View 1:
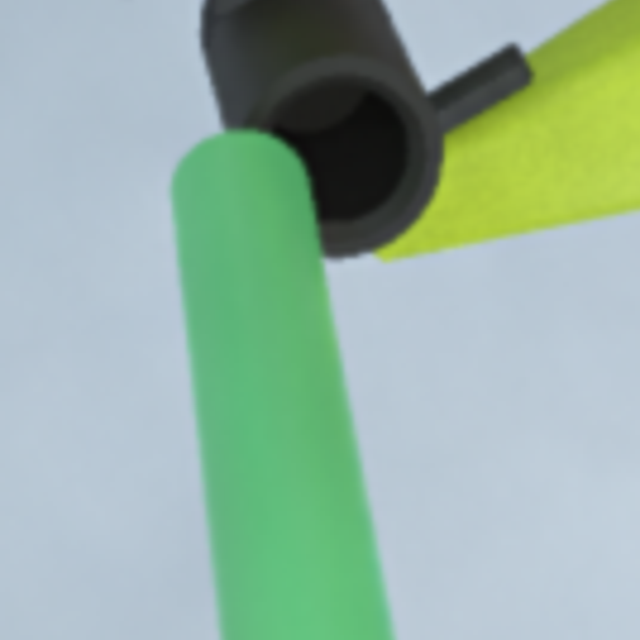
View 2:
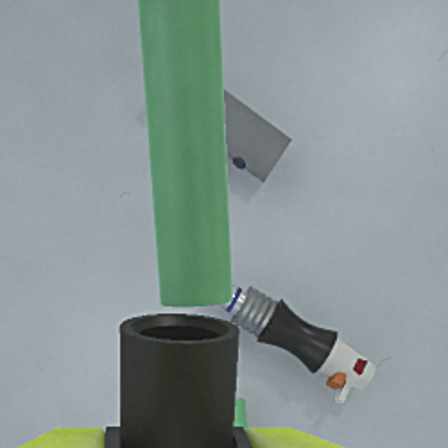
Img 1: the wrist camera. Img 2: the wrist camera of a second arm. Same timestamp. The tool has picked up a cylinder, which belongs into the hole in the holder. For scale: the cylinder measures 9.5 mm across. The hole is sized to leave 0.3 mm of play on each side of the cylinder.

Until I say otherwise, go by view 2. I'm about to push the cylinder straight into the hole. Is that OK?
Not yet. Tilt the cylinder's tail end 5 deg right and 5 deg toward the camera, pivoting on its tip. Shift the cylinder 2.0 mm left and 7.1 mm toward the camera. Then slide it straight in.

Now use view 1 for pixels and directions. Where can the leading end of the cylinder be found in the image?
(239, 193)

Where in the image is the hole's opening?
(340, 161)

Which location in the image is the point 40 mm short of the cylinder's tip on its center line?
(301, 597)

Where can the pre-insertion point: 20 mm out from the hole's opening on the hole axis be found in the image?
(391, 300)

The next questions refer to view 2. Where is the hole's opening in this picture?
(180, 327)

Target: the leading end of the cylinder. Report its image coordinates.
(196, 301)

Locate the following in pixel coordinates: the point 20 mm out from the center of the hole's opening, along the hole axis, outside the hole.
(184, 150)

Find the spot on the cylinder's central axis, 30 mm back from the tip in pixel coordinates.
(181, 43)

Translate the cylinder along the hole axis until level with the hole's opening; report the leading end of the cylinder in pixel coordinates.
(196, 314)

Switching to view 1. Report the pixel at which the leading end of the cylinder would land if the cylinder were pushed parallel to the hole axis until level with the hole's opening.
(236, 183)

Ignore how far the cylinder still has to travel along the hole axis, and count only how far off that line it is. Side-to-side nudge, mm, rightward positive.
7.3 mm

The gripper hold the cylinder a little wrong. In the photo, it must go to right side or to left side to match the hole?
Right side
